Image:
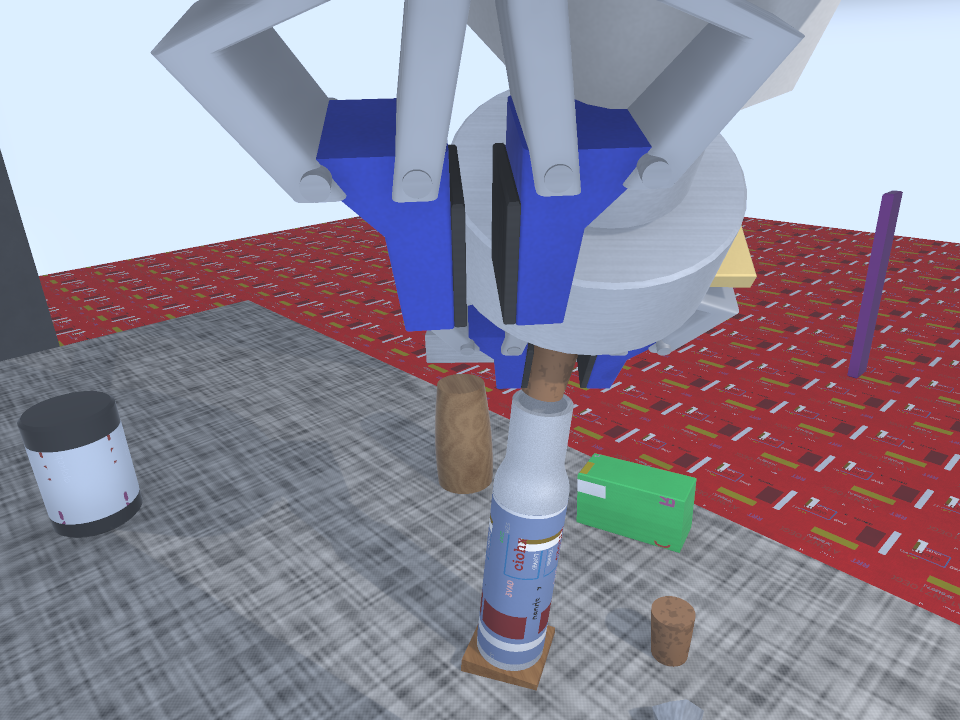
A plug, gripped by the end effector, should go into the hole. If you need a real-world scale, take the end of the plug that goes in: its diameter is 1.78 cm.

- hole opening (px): [542, 401]
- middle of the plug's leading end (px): [541, 391]
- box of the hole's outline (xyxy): [518, 389, 567, 413]
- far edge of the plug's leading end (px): [542, 382]
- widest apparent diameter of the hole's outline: 49 px
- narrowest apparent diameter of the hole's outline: 23 px
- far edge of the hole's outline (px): [544, 390]
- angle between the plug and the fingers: 34.7°
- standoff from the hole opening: 3.9 mm
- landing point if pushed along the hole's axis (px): [540, 400]
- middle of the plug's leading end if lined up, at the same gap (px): [544, 392]
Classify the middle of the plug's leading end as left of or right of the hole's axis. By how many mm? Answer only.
left, 1.0 mm
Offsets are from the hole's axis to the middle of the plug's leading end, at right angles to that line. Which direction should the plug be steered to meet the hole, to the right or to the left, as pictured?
It should be steered to the right.
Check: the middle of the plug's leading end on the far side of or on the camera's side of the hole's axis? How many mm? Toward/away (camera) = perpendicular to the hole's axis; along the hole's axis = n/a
far side, 0.7 mm
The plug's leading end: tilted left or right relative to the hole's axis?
left
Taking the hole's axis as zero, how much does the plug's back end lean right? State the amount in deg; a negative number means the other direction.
7.4
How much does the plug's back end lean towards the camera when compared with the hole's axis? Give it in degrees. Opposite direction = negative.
-1.5
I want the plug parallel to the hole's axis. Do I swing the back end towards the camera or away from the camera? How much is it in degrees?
towards, 1.5°
